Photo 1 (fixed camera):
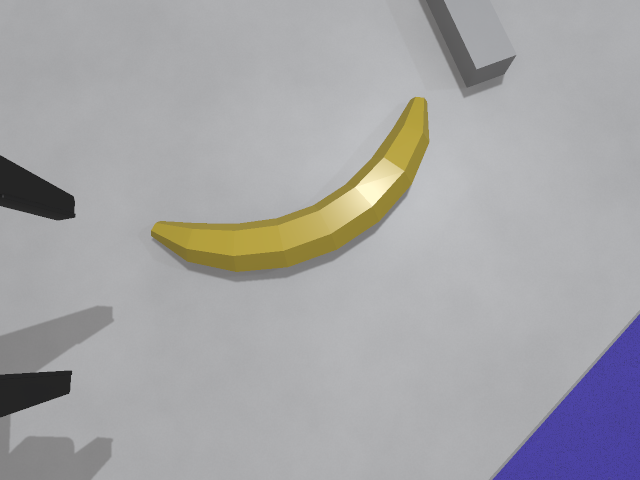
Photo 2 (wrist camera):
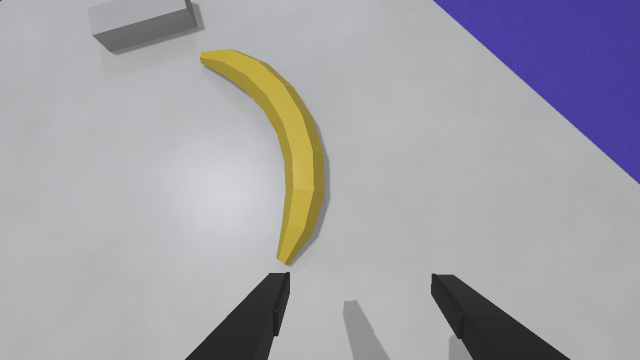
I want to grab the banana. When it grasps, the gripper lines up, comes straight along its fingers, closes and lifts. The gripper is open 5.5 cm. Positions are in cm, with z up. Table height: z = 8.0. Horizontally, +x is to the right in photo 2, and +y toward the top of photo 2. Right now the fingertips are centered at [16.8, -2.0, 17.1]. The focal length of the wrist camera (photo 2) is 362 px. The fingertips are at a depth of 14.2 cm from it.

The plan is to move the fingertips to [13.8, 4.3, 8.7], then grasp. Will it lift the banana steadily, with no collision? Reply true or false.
true

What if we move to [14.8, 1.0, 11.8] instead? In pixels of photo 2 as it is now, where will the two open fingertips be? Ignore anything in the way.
[267, 220] and [365, 220]

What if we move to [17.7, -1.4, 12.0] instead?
[317, 264] and [421, 265]

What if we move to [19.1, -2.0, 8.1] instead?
[343, 274] and [431, 275]
